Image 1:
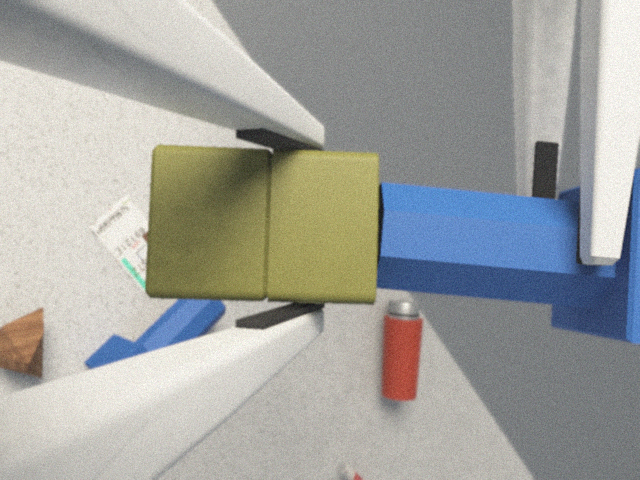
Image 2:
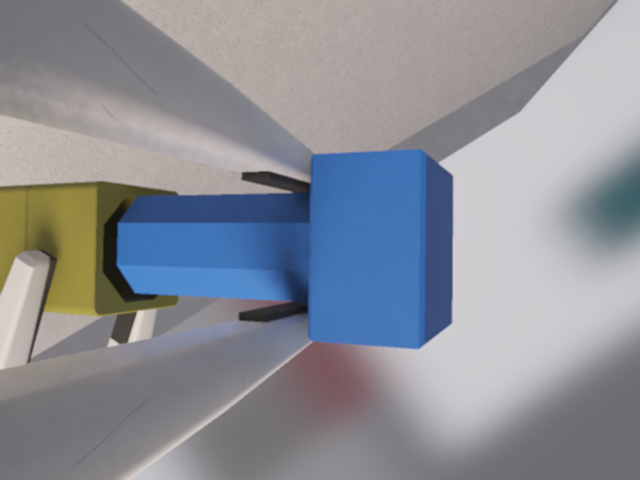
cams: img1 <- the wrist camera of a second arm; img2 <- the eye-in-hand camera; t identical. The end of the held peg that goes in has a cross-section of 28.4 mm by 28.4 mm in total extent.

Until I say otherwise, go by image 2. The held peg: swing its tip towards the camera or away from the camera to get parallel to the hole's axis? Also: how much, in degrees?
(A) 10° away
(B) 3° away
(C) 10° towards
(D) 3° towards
B
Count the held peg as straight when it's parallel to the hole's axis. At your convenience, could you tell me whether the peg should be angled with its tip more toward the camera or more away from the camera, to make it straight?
Away
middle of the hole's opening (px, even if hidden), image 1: [367, 232]
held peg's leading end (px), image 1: [374, 236]
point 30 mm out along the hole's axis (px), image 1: [475, 236]
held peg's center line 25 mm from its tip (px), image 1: [463, 244]
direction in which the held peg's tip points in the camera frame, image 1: [-1.00, -0.09, -0.03]
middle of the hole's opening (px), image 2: [141, 248]
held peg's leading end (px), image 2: [149, 244]
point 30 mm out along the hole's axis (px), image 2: [225, 249]
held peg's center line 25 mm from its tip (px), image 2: [221, 245]
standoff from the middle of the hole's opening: 2.2 mm
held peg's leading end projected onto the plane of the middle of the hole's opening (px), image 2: [143, 244]
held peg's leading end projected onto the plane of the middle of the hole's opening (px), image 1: [366, 236]
